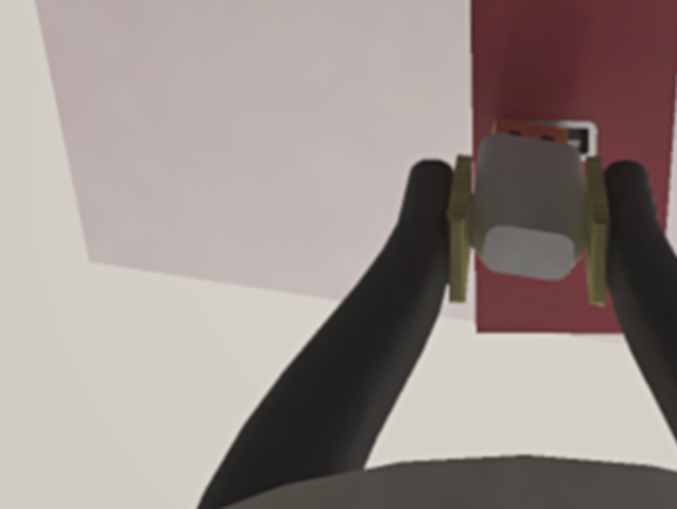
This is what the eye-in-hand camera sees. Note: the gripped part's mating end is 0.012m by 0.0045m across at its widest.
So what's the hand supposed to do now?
Tilt the gripped part's back end 4° to the far side, pivoting on its leading end. Turn it 9° counterclockwise, as seen from its back end. Shift the gripped part 3.7 mm right and 2.4 mm to the far side. Then guide it straight in.
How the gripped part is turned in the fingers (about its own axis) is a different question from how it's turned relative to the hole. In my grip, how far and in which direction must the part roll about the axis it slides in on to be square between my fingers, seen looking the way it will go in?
9° counterclockwise
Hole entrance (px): (551, 141)
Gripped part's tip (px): (528, 134)
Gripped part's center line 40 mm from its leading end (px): (528, 250)
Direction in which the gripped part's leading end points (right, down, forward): [0.03, -0.41, 0.91]
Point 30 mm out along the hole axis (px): (555, 236)
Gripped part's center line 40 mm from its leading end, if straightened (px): (529, 269)
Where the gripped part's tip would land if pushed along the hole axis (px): (528, 128)
